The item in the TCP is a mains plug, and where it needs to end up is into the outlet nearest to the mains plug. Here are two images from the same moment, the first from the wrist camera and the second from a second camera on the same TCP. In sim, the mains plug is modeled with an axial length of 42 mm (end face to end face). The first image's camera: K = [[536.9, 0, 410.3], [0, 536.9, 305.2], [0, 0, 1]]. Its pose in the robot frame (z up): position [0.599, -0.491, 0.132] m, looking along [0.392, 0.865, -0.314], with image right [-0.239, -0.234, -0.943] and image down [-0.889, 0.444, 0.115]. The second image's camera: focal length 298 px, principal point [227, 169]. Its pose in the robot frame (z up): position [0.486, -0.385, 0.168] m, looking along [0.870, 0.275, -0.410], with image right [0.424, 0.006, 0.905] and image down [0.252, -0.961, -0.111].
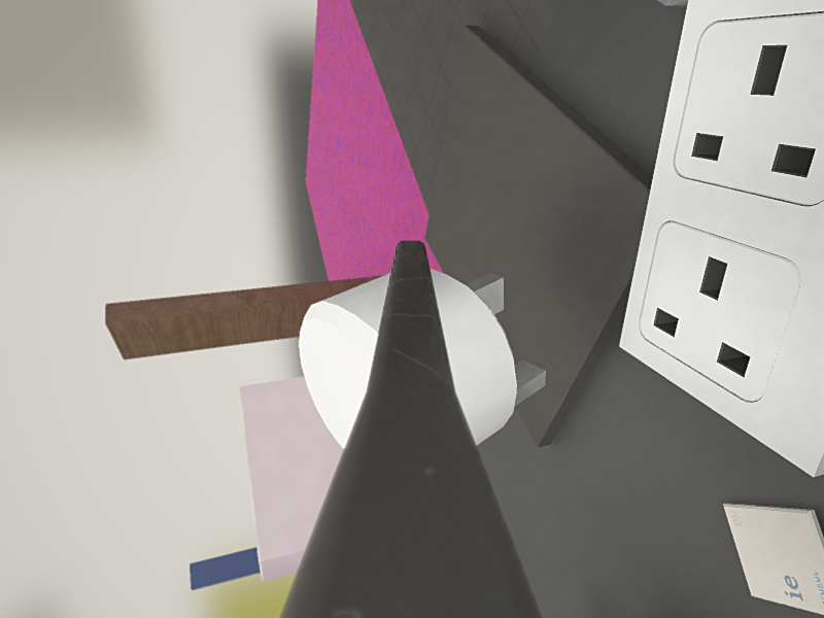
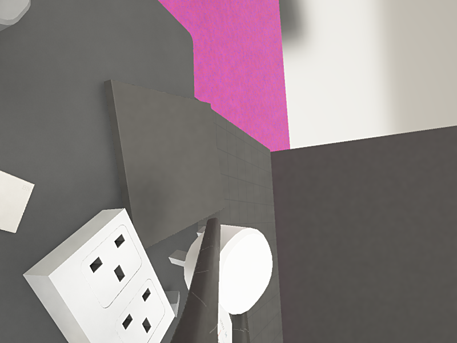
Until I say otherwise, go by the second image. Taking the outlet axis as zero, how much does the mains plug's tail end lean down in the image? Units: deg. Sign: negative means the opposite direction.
9

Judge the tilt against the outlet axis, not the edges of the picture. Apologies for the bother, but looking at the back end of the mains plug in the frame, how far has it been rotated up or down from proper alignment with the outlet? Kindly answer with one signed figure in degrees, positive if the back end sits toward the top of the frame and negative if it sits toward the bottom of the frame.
-9°

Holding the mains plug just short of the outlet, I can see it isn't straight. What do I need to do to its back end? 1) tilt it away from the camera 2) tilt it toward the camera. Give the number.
1

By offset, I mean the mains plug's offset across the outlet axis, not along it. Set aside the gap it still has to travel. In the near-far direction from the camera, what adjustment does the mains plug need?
Move it nearer the camera.

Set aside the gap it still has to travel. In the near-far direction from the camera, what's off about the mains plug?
It's too far from the camera.

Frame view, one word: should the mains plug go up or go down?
down

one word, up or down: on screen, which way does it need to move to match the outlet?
down
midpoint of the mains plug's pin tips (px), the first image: [498, 319]
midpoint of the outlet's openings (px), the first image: [705, 306]
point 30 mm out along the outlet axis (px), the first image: [607, 320]
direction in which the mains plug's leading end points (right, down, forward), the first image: [0.76, -0.35, 0.55]
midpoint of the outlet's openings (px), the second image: [114, 264]
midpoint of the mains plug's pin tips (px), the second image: [194, 256]
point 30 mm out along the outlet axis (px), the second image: [152, 265]
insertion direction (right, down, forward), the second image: [-0.91, 0.11, 0.41]
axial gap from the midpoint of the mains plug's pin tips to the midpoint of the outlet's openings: 5.48 cm
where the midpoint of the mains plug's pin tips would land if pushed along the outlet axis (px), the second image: [122, 256]
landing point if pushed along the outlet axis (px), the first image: [682, 294]
